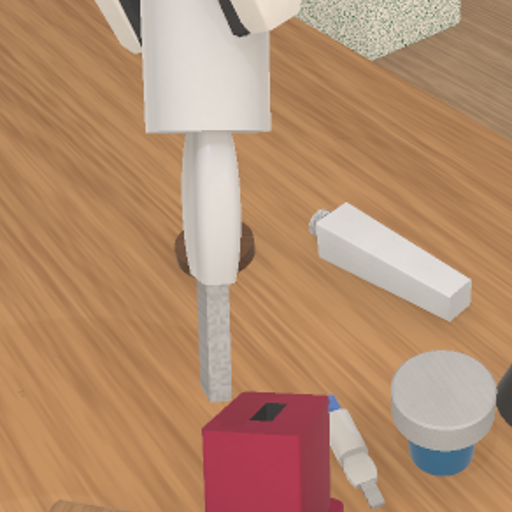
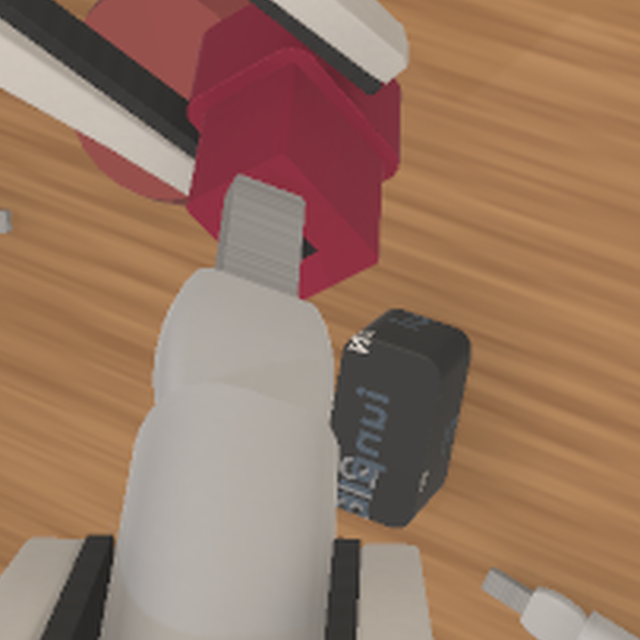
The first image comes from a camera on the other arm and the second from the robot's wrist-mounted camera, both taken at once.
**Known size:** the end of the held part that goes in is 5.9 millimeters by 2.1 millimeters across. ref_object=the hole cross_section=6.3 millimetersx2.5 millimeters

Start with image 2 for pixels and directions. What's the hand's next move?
Twist the held part 29.6 degrees clockwise, as seen from its back end. Shift the held part 1.8 mm right and 7.2 mm to the far side. Then slide it straight in.

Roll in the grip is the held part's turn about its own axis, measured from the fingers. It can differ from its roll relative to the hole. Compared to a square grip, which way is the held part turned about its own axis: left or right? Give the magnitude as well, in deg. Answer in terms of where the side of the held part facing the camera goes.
Right, 25.2 degrees
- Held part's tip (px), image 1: [215, 394]
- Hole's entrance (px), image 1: [268, 411]
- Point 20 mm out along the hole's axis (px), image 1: [263, 224]
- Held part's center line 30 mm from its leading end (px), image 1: [206, 86]
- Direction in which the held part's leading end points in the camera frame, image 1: [0.01, 0.99, 0.14]
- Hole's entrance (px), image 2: [283, 234]
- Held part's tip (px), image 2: [265, 193]
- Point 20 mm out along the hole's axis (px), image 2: [263, 415]
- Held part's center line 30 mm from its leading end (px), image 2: [231, 502]
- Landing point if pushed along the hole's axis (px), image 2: [269, 164]
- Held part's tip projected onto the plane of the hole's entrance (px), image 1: [217, 429]
